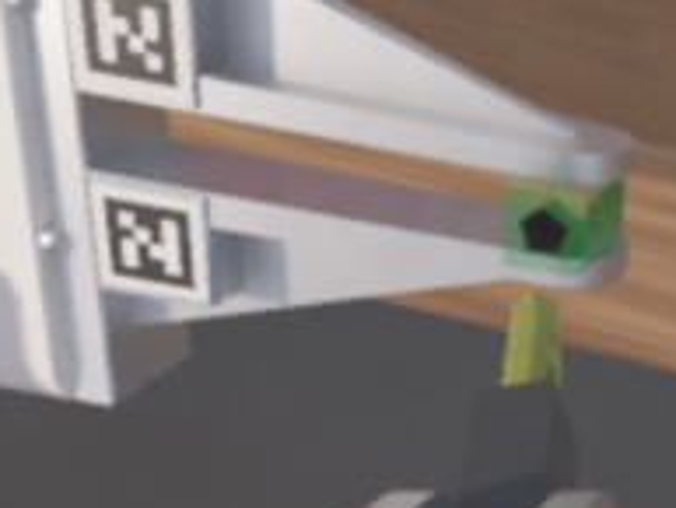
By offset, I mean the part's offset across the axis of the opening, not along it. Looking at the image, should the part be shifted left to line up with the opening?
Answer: Yes
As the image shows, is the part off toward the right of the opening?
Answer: Yes
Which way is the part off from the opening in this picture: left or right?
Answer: right
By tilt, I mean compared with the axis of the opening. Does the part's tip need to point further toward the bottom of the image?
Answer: Yes
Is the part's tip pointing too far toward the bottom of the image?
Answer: No
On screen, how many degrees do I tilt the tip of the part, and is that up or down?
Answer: 14°, down
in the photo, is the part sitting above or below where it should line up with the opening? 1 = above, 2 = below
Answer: 2
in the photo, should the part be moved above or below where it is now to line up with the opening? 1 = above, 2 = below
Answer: 1
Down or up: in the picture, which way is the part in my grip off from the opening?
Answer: down
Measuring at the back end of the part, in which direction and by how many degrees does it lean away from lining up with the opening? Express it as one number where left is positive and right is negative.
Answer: -10°
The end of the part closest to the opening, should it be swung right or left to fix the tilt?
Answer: It should be swung right.
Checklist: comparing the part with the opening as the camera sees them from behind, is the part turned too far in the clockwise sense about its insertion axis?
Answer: No
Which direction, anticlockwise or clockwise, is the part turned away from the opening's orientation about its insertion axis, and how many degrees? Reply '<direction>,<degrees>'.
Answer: anticlockwise,17
